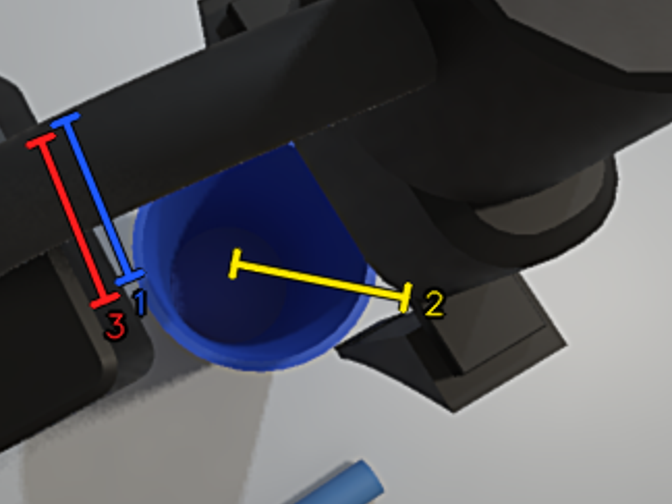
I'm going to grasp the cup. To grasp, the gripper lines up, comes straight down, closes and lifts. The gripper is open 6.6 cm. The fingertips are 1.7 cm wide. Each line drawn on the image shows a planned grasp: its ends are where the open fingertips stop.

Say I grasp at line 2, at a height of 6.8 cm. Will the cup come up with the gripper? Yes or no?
Yes
